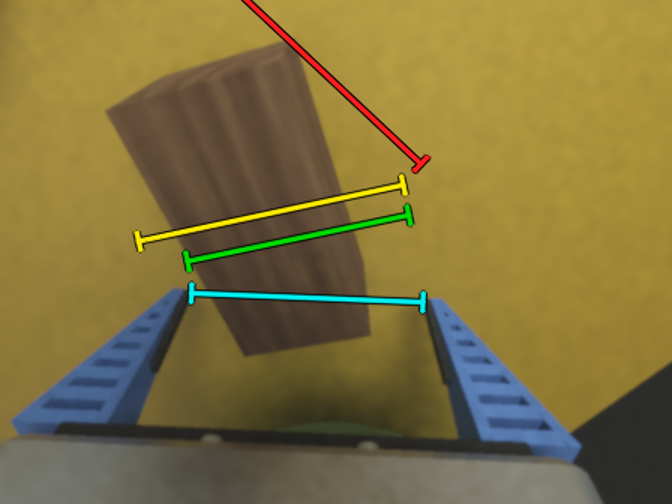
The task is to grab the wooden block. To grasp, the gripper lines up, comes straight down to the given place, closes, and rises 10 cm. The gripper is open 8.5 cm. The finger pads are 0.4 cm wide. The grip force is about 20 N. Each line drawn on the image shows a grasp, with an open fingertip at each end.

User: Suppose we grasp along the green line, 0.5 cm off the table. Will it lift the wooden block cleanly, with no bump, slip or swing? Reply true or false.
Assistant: true
